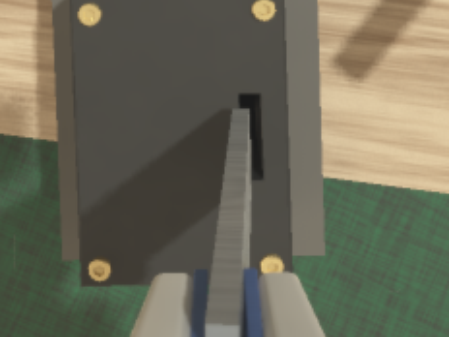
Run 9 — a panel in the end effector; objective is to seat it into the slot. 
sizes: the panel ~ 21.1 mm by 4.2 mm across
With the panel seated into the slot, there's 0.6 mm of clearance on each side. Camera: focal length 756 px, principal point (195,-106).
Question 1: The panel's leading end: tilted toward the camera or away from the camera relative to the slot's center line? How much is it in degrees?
Away, 2°
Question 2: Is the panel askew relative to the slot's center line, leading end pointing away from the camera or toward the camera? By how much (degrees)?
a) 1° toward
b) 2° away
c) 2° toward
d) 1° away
b
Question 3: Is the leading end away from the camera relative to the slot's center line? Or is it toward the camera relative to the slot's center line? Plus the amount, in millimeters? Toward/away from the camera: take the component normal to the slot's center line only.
Away, 0.2 mm
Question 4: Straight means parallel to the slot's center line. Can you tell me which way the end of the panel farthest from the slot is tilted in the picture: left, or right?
Left
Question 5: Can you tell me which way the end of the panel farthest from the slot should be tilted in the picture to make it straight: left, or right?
Right
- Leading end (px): (241,150)
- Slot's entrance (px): (251,137)
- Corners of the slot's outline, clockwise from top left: (239,94), (260,94), (263,180), (242,180)
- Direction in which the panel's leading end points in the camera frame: [0.09, 0.00, 1.00]
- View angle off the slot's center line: 20°
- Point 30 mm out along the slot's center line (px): (257,186)
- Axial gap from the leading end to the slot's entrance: 7.9 mm
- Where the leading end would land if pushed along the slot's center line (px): (240,139)
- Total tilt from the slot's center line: 4°
